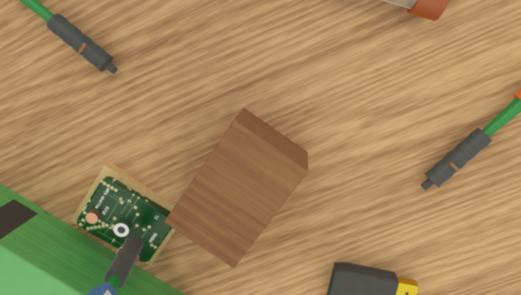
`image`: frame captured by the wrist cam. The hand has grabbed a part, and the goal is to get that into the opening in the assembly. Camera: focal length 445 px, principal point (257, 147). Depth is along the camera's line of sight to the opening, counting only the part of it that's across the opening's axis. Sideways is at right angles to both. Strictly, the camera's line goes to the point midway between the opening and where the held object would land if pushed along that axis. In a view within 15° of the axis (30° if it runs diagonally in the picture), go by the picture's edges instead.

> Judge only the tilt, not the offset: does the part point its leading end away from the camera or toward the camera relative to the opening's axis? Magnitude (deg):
away, 1°
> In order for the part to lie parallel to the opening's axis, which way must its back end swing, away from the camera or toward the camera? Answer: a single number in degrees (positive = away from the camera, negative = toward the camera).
1
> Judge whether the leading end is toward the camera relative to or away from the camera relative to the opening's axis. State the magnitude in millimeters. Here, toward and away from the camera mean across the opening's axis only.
0 mm
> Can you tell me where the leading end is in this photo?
(136, 237)
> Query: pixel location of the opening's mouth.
(121, 230)
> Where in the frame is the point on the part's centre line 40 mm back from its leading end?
(112, 284)
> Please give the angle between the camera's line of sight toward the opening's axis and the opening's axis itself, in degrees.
33°
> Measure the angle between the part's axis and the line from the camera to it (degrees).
31°
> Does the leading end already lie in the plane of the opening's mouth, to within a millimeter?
yes
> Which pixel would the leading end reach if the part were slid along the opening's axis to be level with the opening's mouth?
(137, 237)
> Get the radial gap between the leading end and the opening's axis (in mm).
9 mm
